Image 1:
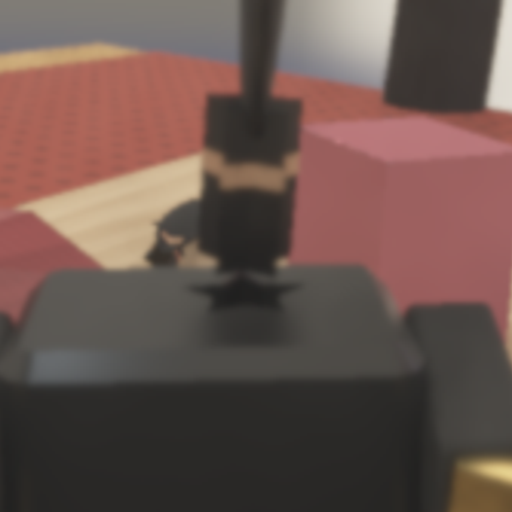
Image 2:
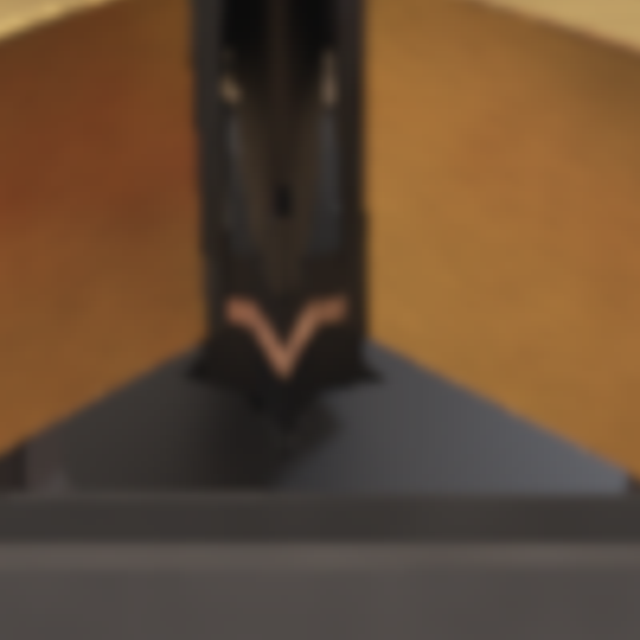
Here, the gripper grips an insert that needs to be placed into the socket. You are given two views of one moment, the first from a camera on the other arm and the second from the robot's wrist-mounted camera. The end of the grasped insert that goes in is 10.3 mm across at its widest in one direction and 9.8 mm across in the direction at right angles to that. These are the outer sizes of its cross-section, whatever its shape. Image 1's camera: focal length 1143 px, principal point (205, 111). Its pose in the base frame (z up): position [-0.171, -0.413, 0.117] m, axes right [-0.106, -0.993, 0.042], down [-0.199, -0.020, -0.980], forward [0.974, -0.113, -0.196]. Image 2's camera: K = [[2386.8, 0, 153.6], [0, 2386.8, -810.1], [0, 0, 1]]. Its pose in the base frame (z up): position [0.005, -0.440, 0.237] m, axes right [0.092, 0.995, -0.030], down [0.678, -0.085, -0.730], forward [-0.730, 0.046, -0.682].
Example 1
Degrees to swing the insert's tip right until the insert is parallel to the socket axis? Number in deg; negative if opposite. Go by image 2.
-5
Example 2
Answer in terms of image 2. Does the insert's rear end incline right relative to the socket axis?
No
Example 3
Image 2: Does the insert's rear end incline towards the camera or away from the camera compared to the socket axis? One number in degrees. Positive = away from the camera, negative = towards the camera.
4
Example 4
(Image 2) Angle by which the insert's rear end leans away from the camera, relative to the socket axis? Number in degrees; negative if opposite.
4
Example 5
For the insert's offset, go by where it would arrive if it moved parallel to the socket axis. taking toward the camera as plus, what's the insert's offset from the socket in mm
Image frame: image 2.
+2 mm
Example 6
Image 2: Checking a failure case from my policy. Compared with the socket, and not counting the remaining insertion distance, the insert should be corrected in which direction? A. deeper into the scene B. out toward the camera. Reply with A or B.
A
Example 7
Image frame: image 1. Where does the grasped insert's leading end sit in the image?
(244, 261)
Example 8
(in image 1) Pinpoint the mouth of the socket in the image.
(244, 292)
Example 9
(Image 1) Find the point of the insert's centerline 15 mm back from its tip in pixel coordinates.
(253, 128)
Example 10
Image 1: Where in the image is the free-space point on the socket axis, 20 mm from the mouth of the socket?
(241, 108)
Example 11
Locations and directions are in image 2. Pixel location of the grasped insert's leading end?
(282, 360)
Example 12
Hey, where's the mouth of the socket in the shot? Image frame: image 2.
(281, 343)
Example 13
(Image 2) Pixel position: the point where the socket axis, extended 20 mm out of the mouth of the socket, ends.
(303, 215)
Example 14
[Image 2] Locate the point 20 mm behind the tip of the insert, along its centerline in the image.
(280, 199)
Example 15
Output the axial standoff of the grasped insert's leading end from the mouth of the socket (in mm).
3
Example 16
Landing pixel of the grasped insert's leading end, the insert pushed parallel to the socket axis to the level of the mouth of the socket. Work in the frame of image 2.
(279, 376)
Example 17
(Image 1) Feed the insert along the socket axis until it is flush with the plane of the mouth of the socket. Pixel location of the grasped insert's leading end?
(244, 285)
